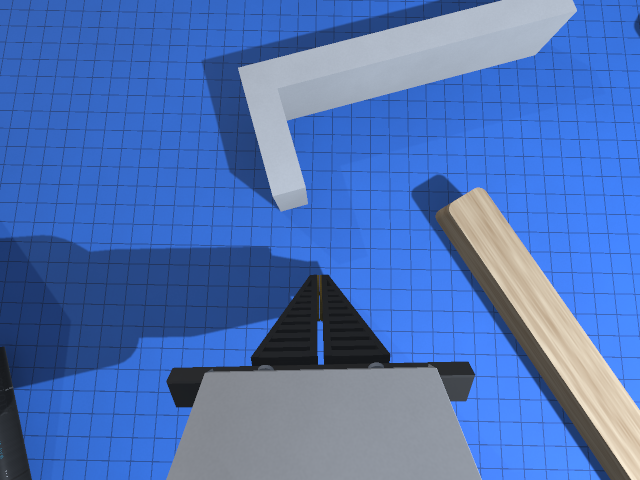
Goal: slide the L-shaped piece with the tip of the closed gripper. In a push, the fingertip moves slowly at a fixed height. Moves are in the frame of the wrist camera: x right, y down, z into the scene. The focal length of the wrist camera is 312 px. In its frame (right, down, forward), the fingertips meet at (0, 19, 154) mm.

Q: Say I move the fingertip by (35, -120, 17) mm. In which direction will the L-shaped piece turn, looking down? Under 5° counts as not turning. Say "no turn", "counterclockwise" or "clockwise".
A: no turn

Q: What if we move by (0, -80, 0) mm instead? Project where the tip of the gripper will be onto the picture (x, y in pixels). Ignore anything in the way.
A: (319, 116)

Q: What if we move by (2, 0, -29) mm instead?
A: (323, 287)
